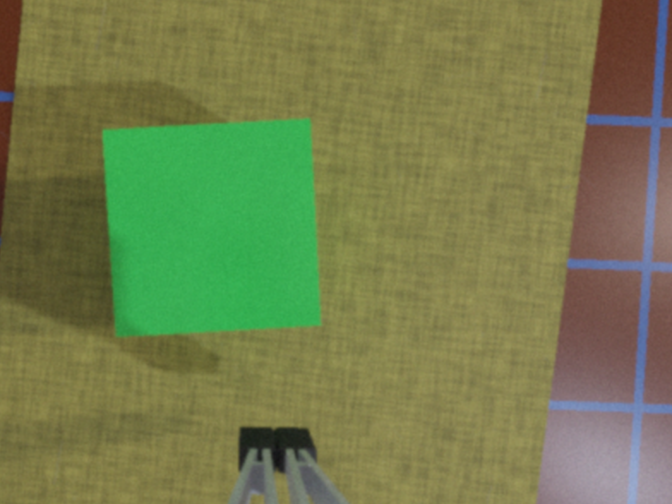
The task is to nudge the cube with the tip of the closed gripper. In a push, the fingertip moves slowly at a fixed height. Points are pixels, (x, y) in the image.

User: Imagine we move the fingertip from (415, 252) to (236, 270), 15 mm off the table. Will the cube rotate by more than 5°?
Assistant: Yes.
